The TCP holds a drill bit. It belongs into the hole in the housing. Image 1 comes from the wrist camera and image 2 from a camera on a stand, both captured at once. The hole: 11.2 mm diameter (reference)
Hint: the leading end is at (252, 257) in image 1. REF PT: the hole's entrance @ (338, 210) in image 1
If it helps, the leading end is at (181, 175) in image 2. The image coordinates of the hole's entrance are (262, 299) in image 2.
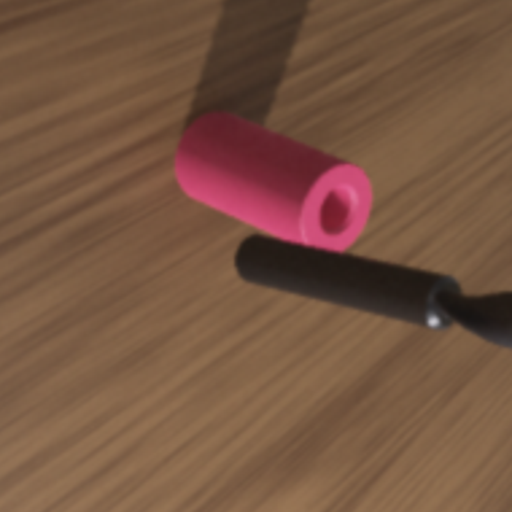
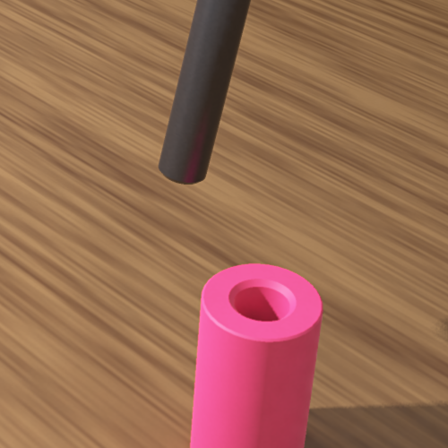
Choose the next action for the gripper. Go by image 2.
Swing the drill bit's rear end 9 degrees left and 7 degrees towards the camera, pivoting on its leading end. Shift the drill bit 18.9 mm right and 29.4 mm towards the camera. Then slide it straight in.
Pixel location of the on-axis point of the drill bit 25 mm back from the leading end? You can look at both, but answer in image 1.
(342, 279)
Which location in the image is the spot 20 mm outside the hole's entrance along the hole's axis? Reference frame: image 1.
(403, 238)
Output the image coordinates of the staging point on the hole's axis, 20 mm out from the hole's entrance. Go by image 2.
(271, 217)
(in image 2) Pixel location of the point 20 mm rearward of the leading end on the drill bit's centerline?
(201, 92)
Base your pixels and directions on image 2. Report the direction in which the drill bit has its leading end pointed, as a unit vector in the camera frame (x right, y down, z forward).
[-0.20, 0.89, 0.41]
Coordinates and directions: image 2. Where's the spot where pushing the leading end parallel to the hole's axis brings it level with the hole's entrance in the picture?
(179, 208)
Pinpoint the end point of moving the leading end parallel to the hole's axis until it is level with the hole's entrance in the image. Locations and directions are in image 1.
(221, 243)
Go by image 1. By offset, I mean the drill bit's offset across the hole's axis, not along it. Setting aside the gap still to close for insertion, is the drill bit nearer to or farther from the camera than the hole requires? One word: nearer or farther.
nearer
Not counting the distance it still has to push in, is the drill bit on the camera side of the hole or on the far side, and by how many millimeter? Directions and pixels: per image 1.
On the camera side, 30.0 mm.
